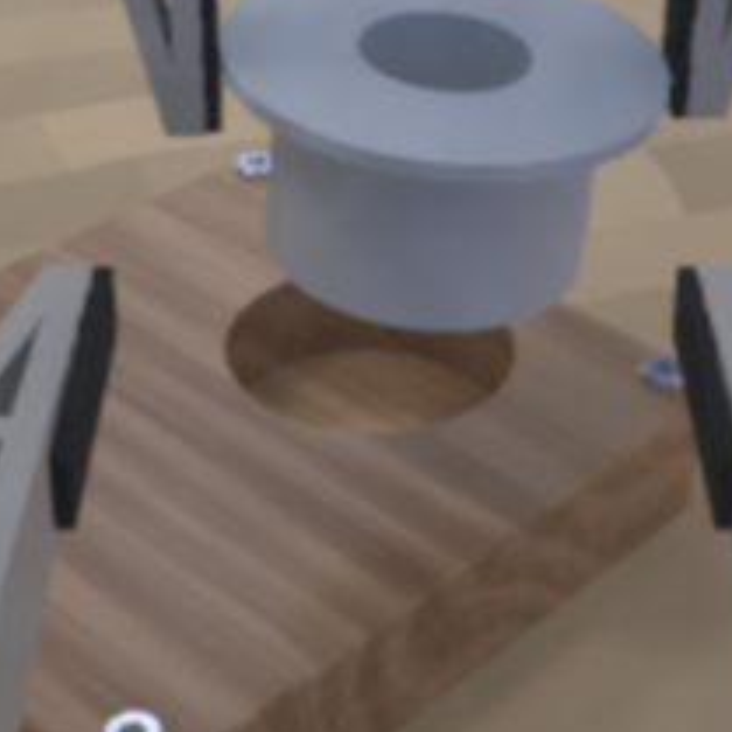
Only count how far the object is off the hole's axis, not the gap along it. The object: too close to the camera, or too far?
Too close
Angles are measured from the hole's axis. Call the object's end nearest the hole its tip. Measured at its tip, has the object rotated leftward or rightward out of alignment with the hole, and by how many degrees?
Leftward, 4°
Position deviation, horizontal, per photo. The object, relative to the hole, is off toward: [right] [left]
Right
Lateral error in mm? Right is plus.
6 mm
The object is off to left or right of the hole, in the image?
Right
